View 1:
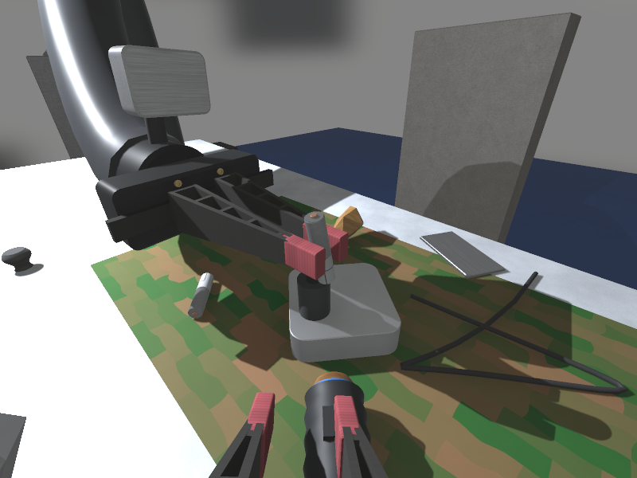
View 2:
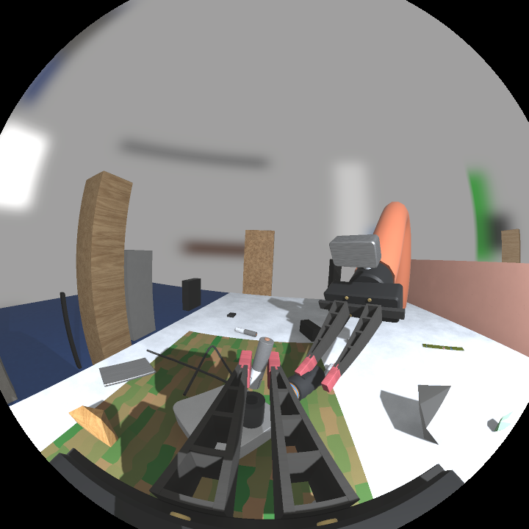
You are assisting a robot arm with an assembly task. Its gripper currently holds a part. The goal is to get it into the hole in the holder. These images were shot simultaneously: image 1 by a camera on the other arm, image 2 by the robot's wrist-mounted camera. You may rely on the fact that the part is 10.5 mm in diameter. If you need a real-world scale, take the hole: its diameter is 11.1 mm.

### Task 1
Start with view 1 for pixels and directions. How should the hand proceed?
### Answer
Swing the part's rear end 8° to the right and 8° further from the camera, pivoting on its tip. Shift the part 8.0 mm to the left and 7.8 mm further from the camera. Then push it straight in.
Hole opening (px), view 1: [313, 278]
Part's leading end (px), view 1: [326, 278]
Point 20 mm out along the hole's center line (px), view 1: [312, 251]
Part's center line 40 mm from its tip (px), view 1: [315, 223]
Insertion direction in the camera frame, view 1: [0.02, 0.87, 0.50]
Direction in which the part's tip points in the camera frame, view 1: [0.16, 0.78, 0.61]
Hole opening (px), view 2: [251, 399]
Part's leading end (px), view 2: [253, 385]
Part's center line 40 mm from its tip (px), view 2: [265, 344]
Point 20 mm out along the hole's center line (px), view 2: [251, 380]
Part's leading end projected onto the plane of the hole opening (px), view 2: [253, 390]
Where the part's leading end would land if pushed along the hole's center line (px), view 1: [326, 286]
